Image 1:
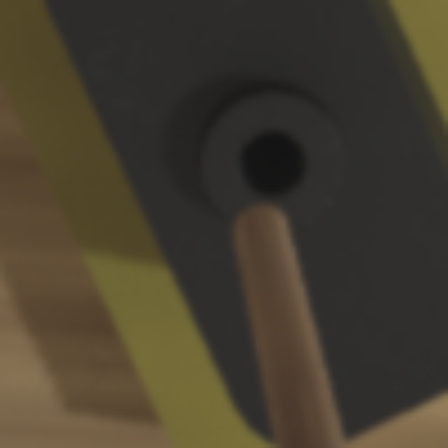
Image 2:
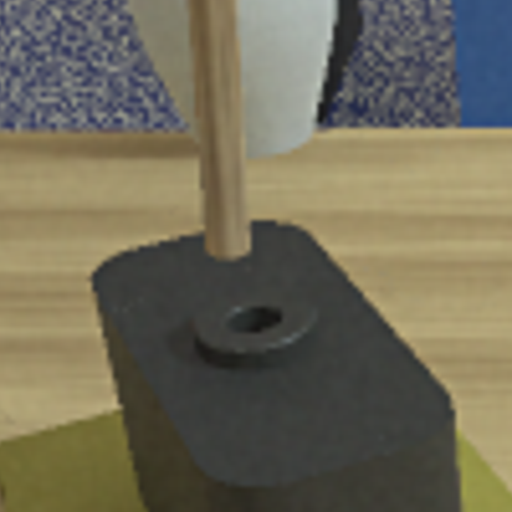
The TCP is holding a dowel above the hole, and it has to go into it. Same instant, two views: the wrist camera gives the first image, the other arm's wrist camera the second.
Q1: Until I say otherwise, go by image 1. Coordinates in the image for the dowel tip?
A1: (259, 229)
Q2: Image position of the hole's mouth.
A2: (271, 165)
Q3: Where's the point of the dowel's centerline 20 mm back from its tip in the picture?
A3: (285, 339)
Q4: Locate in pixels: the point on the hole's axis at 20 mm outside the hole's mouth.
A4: (274, 251)
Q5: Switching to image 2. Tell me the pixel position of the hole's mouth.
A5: (253, 318)
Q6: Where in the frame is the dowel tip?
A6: (227, 249)
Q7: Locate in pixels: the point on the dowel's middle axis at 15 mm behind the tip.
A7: (221, 139)
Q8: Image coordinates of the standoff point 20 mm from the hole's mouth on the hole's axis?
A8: (229, 175)
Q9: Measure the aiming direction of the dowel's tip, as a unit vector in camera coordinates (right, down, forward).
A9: [-0.09, 0.78, 0.62]
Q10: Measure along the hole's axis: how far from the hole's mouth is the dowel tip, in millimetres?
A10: 11.0 mm
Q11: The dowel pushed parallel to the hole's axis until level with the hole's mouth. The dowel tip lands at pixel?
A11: (241, 326)
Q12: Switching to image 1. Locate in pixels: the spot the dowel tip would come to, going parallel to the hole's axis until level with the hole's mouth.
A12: (258, 183)
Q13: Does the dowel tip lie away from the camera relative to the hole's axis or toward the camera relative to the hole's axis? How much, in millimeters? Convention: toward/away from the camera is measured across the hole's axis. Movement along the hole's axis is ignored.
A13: 1.9 mm away
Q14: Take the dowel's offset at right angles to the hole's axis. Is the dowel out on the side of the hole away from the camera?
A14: Yes
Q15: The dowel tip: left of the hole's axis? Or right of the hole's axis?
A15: left
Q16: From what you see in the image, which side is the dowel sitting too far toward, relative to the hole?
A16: The left
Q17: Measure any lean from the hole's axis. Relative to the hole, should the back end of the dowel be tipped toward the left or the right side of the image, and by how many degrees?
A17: Toward the left side, 6 degrees
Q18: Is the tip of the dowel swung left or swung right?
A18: It's swung left.
